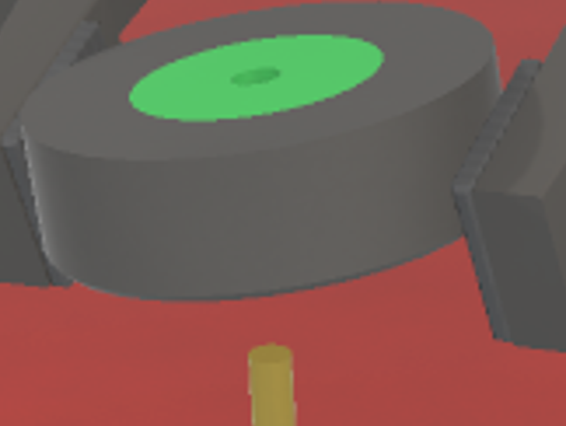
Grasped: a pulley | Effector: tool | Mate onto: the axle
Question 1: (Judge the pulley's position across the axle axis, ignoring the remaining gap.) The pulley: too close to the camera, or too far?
Too close

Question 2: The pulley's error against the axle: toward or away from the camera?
Toward

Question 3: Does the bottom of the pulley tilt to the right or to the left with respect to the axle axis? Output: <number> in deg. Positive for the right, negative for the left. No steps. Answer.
6

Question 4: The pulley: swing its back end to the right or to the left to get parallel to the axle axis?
Right

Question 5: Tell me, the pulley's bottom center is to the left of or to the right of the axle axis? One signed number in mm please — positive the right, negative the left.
1.6

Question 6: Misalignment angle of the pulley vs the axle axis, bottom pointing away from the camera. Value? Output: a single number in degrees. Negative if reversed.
-4

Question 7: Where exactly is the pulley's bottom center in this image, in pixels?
x=280, y=215

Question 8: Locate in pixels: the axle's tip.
x=269, y=354

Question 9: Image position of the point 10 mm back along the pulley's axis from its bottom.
x=261, y=106

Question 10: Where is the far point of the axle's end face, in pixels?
x=269, y=344

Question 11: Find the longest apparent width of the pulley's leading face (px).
475

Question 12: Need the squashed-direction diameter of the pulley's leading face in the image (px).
154

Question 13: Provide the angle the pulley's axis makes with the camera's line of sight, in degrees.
71

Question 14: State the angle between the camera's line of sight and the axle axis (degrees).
65

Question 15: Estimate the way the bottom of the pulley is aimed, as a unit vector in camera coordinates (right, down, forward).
[0.18, 0.96, 0.22]

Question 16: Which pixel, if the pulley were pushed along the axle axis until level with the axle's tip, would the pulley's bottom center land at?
x=288, y=361
